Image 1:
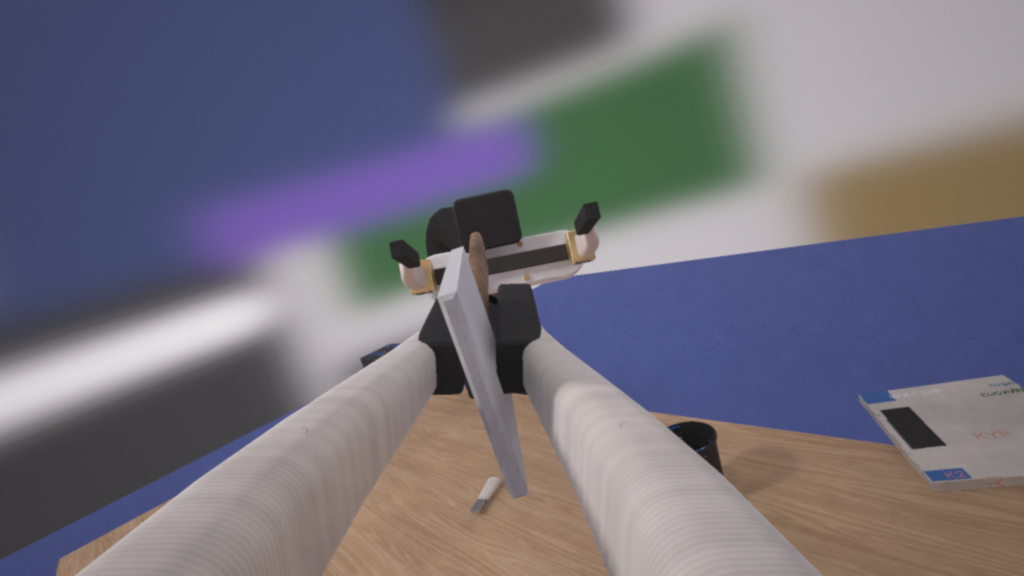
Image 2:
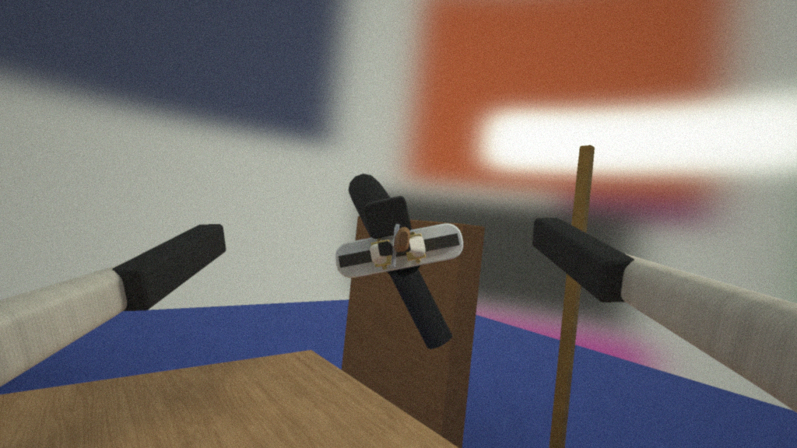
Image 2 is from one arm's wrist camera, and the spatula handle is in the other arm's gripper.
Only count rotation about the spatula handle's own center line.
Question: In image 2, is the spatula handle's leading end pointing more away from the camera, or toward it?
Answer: Toward

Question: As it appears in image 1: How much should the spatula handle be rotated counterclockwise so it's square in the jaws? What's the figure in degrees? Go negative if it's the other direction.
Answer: -16.8

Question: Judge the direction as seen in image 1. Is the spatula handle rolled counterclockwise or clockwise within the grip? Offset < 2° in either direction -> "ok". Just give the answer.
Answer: Counterclockwise

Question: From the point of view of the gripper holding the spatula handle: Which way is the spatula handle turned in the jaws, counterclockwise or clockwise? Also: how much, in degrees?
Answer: Counterclockwise, 16.8°
